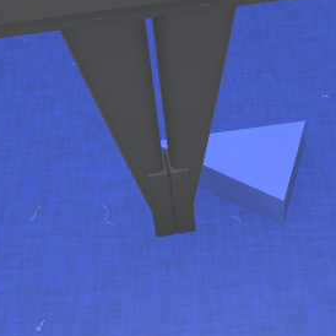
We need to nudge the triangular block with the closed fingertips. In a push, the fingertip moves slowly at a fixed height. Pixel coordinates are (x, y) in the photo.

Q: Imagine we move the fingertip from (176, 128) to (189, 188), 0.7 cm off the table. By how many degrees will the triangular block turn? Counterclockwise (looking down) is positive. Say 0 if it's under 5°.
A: 49
